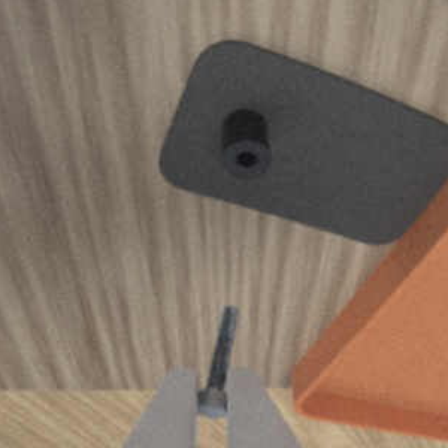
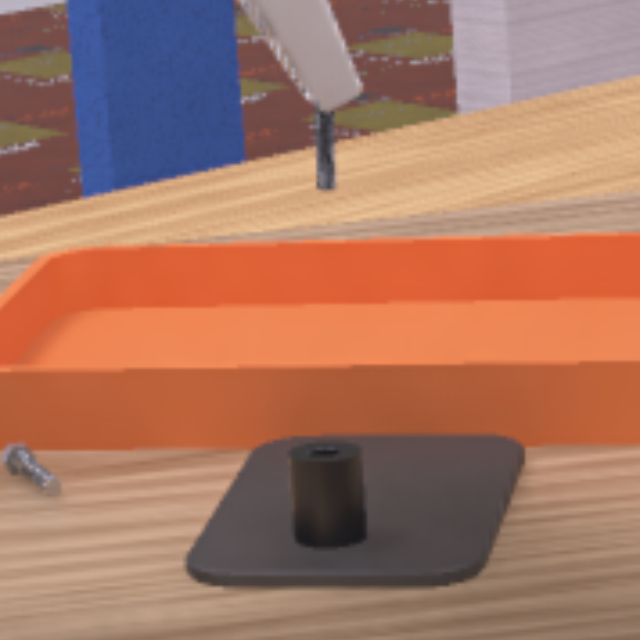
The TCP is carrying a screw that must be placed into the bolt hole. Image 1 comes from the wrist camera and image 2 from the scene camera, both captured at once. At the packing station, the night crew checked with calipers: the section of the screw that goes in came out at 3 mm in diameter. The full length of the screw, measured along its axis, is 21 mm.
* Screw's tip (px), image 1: (230, 310)
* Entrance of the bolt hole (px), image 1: (246, 160)
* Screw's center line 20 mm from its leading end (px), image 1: (211, 409)
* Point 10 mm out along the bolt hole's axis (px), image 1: (249, 188)
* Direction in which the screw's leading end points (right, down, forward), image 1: [0.17, -0.80, 0.58]
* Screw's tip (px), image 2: (326, 187)
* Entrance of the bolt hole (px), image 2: (324, 451)
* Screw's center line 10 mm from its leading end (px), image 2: (324, 124)
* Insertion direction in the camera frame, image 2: [0.09, 0.98, 0.16]
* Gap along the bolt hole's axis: 41 mm
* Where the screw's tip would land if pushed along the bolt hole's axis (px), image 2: (346, 457)
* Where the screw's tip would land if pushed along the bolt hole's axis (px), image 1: (226, 169)
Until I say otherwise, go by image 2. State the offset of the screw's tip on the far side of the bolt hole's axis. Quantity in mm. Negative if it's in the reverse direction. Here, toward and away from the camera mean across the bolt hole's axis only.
-4
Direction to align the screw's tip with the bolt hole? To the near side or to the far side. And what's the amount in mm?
Far side, 4 mm
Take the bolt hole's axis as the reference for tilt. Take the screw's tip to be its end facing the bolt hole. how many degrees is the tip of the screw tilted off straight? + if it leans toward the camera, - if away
-9.7°
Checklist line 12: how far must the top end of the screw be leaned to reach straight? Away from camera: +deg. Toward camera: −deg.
9.7°
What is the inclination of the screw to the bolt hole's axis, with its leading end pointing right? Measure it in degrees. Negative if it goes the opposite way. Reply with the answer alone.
-2.4
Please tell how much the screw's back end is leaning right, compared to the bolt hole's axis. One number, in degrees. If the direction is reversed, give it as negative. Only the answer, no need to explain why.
2.4
